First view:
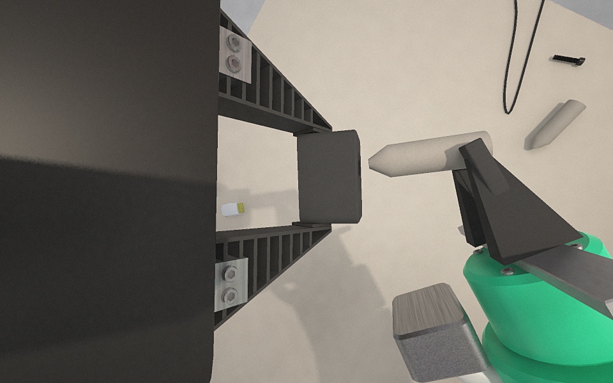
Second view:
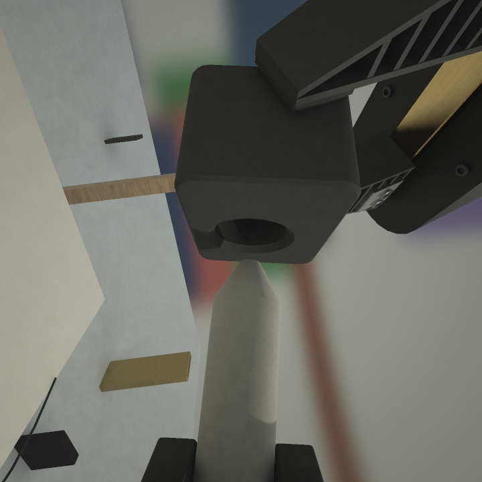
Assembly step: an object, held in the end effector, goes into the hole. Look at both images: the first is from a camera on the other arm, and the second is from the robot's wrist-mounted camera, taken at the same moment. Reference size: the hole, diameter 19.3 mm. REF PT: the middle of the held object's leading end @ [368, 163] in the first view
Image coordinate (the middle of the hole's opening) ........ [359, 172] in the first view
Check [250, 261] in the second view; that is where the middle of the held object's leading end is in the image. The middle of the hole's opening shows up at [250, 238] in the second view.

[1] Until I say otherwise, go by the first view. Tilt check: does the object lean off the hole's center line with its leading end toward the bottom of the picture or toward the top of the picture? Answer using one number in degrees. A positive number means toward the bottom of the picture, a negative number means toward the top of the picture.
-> +5
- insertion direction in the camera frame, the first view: [-0.96, 0.03, 0.27]
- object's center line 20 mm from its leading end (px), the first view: [406, 158]
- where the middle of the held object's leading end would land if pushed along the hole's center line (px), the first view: [359, 164]
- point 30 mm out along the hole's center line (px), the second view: [246, 360]
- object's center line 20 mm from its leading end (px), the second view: [244, 339]
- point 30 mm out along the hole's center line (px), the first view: [417, 169]
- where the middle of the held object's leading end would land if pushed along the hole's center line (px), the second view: [250, 244]
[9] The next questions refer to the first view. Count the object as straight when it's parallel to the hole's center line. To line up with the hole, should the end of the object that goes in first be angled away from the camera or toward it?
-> away
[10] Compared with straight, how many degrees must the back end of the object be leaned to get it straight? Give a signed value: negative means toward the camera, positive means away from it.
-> -3°
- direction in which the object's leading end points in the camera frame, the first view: [-0.97, 0.11, 0.23]
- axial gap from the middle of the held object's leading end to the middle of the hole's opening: 5.1 mm
